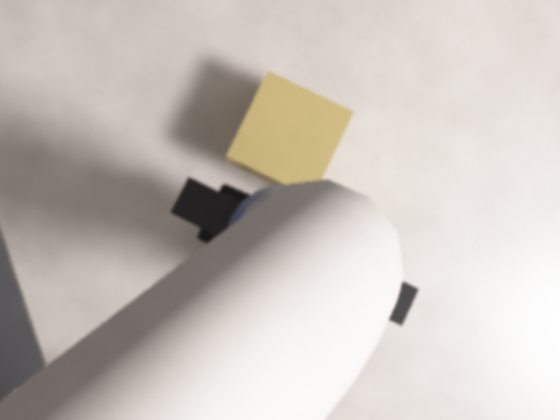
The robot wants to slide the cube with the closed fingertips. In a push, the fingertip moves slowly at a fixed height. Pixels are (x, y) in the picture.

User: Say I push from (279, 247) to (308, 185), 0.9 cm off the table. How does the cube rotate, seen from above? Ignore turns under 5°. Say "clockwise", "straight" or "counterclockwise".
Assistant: counterclockwise
